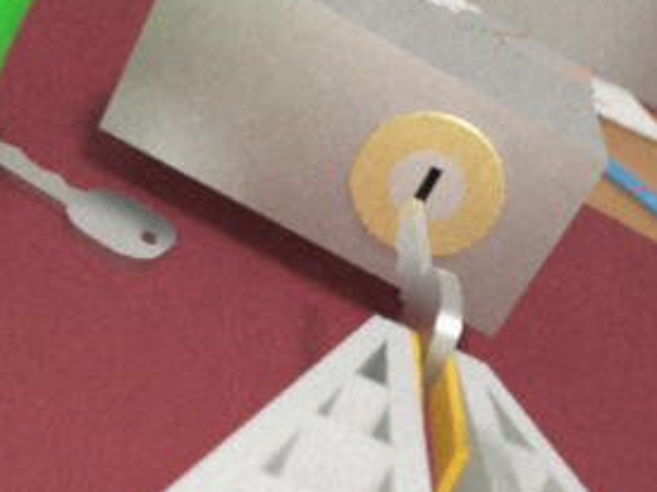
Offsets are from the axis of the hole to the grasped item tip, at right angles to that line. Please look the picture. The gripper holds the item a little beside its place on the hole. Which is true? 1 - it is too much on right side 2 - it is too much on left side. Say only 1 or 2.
2
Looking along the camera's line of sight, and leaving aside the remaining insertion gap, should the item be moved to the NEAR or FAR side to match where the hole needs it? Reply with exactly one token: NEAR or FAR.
FAR
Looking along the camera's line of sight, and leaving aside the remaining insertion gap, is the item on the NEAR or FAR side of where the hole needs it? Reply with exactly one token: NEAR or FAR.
NEAR
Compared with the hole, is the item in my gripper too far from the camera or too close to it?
It's too close to the camera.
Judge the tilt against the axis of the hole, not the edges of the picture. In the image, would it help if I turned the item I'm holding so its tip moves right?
Yes
